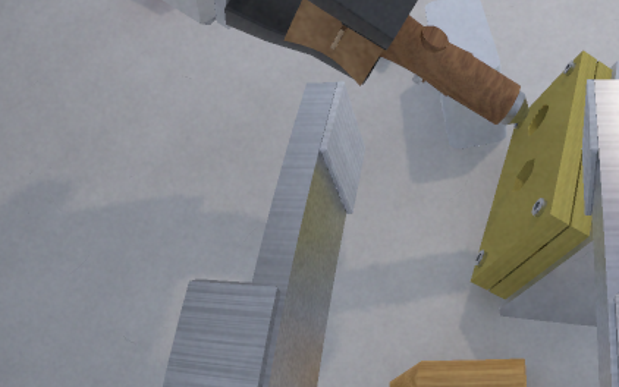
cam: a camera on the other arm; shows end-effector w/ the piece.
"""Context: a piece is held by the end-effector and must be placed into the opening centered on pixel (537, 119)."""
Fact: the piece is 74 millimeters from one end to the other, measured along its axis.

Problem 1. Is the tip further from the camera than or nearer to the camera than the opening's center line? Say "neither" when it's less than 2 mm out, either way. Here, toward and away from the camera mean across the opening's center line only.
Nearer
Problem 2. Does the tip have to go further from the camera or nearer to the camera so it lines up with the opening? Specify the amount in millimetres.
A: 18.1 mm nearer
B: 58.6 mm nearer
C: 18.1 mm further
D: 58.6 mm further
C
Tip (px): (525, 115)
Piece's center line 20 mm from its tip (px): (470, 82)
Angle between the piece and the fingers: 0.0 deg
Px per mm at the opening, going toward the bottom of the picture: 3.0
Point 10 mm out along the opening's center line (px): (513, 104)
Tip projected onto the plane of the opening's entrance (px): (548, 130)
